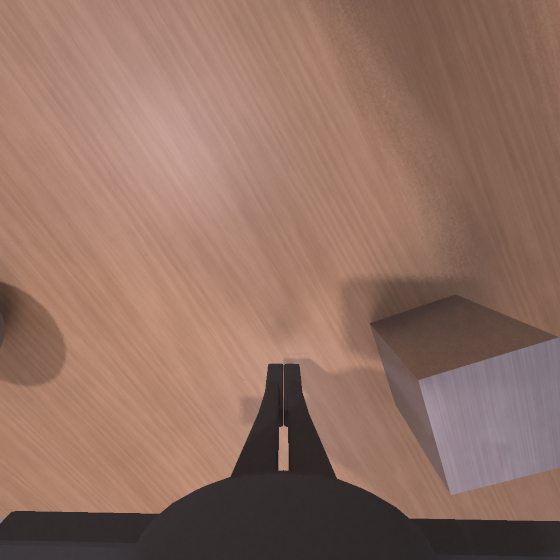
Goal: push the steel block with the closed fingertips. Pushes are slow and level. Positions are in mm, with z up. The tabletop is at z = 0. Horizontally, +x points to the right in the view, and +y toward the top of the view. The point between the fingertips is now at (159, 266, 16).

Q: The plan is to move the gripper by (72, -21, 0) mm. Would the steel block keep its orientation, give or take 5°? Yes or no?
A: No

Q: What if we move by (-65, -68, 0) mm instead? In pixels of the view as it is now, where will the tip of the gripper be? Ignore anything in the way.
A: (171, 472)

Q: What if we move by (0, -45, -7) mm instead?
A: (283, 431)

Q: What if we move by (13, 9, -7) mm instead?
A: (307, 347)

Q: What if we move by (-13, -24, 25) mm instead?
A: (252, 454)
